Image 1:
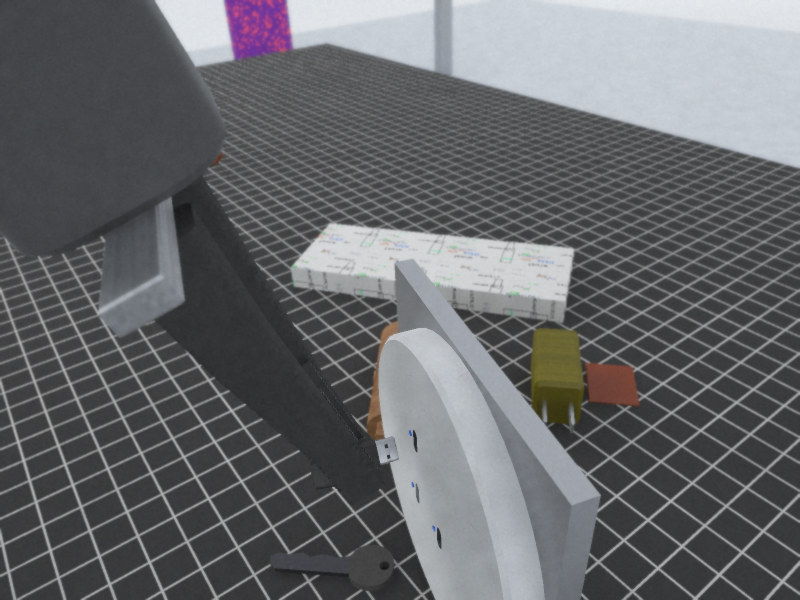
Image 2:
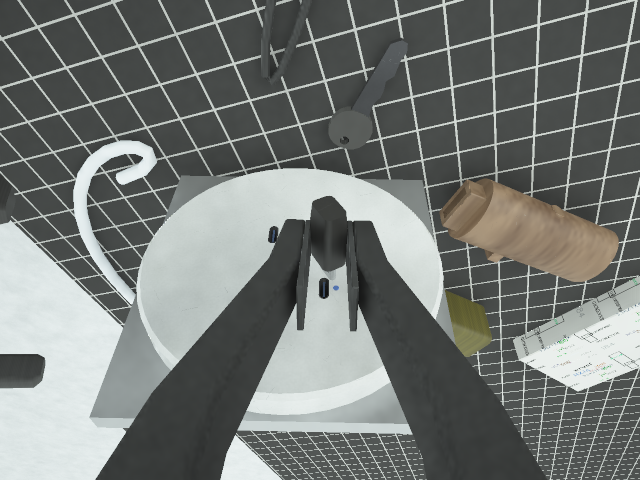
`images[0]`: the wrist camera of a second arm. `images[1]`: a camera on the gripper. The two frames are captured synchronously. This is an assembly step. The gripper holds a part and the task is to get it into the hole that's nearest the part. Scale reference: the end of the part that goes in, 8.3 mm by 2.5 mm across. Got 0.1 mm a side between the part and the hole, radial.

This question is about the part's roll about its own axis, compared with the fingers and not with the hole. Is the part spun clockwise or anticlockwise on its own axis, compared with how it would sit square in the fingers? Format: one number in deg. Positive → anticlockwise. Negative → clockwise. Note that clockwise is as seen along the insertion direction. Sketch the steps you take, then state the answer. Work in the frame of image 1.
Across its tip, its midline runs from x=393, y=436 to x=398, y=459
Square in the fingers, that would run from x=395, y=439 to x=396, y=456
So it's rolled about 31° anticlockwise
=> 31
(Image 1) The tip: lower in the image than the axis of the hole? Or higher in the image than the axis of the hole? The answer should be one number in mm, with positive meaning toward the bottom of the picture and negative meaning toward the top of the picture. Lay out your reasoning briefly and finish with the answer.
Tip at x=395, y=447, hole at x=415, y=441
Gap along the axis ≈ 6.5 mm
Pushed straight in, it lands at x=414, y=442
Its miss has a component of 0.9 px toward the bottom of the picture
Scale that way ≈ 3.05 px/mm
Offset = 0.9 / 3.05 = 0.3 mm
=> 0.3
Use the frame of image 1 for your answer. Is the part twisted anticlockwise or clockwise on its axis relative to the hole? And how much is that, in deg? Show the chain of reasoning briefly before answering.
Across its tip, its midline runs from x=393, y=436 to x=398, y=459
Matched to the hole, that would run from x=395, y=439 to x=396, y=456
So it's rolled about 31° anticlockwise
=> 31 deg anticlockwise
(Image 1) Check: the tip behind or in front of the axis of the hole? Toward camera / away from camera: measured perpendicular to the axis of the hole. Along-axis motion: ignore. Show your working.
Image 1: tip at x=395, y=447, hole at x=415, y=441
Image 2: tip at x=327, y=272, hole at x=324, y=288
Let g be the gap along the axis, d the offset away from image 1's camera, and s the offset downward in image 1
s ≈ 0.3 mm
In image 1 it looks 6.8 mm out along the axis: 0.97 g + 0.23 d = 6.8
In image 2 it looks 1.2 mm across the axis (right is positive): 0.69 d - 0.73 s = 1.2
Solving: g = 6.5 mm, d = 2.1 mm
=> behind
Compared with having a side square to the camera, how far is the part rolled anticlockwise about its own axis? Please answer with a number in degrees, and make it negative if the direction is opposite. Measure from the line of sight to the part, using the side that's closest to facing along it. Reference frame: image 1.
-17
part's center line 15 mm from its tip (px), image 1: x=352, y=460
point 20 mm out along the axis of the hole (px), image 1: x=357, y=458
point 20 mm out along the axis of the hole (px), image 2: x=324, y=248
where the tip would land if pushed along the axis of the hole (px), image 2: x=327, y=284
